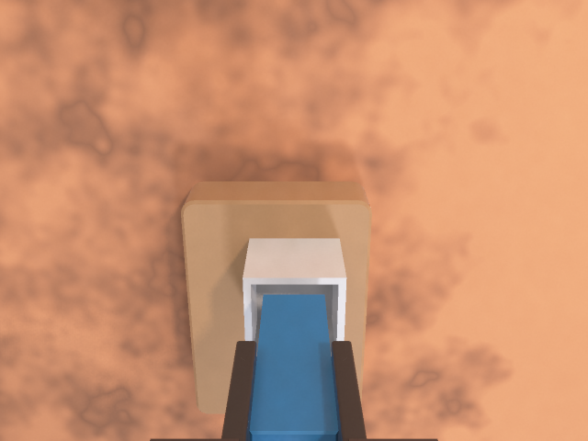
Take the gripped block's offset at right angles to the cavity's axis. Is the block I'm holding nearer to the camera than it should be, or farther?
It's nearer than it should be.

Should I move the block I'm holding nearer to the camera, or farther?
I should move it farther.
